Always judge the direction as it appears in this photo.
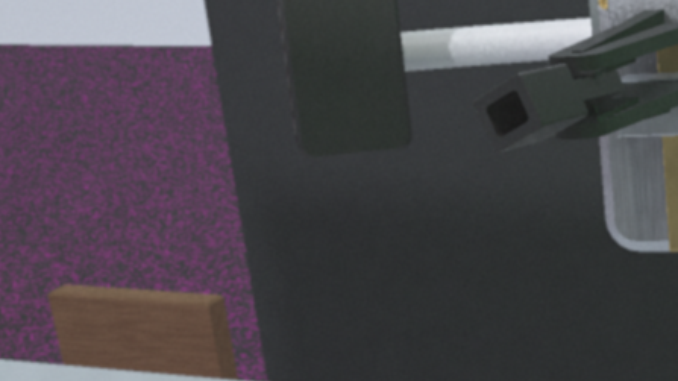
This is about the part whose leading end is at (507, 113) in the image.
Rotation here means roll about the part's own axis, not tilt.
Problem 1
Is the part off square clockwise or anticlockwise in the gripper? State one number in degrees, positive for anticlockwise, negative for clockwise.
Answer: 25
